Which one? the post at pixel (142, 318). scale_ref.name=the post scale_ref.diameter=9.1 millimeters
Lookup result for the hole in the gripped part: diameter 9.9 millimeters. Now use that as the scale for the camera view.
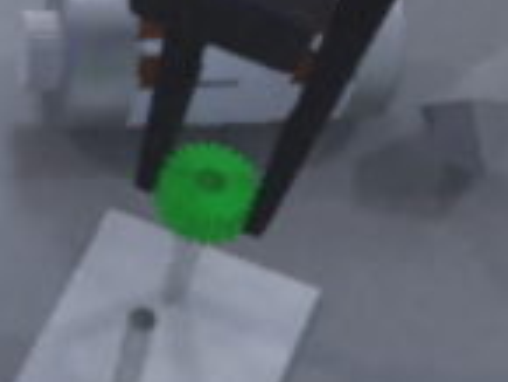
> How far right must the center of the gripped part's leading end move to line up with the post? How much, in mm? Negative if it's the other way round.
-9

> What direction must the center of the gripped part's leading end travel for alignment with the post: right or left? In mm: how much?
9 mm left

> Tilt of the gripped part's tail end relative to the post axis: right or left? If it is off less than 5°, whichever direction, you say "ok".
ok

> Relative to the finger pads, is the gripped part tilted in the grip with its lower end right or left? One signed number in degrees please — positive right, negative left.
-2

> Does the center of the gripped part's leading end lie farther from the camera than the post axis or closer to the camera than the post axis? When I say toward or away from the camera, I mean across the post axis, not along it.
Farther

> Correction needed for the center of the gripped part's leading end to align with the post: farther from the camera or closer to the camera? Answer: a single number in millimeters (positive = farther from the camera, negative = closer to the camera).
-42
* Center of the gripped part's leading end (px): [201, 206]
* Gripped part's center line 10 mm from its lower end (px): [208, 186]
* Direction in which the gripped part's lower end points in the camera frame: [-0.08, 0.47, 0.88]
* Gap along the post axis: 9 mm
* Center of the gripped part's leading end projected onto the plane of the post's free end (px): [195, 225]
